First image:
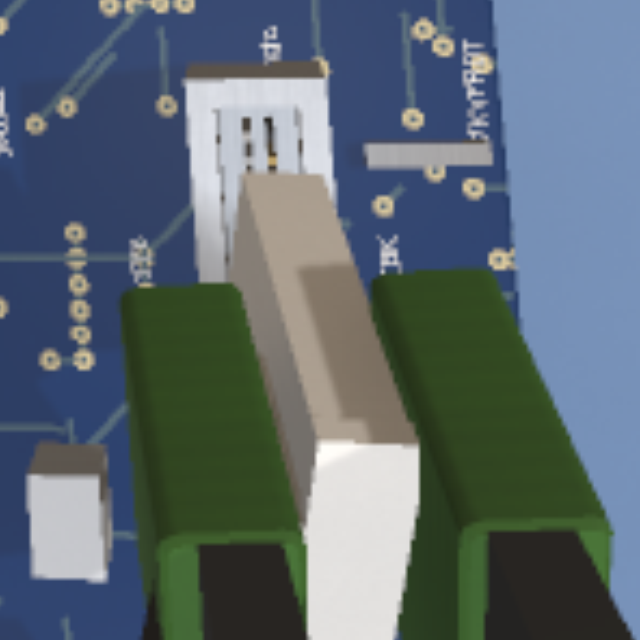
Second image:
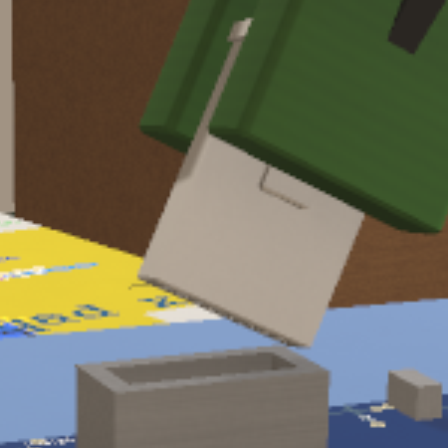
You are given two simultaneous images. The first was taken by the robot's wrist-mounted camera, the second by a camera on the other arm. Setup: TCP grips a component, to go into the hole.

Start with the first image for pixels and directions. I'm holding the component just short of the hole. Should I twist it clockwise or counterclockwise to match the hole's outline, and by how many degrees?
Counterclockwise, 7 degrees.
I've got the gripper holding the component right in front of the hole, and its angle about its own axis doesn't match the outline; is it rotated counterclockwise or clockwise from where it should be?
It's rotated 7° clockwise from where it should be.
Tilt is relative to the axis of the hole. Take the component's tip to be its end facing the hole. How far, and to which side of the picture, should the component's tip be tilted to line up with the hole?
9° to the right
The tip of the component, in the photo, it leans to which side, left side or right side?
left
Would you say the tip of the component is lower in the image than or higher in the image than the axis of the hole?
Lower
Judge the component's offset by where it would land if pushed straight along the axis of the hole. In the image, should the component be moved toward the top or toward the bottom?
Top
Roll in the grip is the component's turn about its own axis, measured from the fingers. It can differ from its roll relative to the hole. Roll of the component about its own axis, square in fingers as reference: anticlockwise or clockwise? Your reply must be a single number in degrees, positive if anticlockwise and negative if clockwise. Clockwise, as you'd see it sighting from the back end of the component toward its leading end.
-7
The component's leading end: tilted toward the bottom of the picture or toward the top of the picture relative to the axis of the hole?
Up
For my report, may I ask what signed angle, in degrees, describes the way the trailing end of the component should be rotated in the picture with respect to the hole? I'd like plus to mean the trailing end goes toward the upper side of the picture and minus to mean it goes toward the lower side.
+27°
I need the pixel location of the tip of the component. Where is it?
[269, 265]
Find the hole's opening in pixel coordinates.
[265, 222]
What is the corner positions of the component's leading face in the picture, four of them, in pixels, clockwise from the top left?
[240, 168], [321, 171], [296, 357], [219, 353]
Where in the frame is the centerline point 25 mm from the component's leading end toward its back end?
[338, 507]
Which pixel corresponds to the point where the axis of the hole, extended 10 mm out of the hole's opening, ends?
[267, 247]
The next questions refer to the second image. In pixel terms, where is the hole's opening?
[202, 367]
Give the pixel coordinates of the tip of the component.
[222, 314]
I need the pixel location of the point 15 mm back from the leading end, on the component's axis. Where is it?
[275, 185]
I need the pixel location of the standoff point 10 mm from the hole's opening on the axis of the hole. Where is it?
[203, 276]
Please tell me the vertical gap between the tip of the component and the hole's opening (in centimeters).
0.6 cm
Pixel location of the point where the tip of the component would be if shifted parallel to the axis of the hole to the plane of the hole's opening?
[222, 365]
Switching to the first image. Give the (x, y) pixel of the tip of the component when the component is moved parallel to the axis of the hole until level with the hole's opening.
[268, 250]
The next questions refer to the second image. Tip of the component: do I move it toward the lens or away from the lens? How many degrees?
Away from the lens, 19°
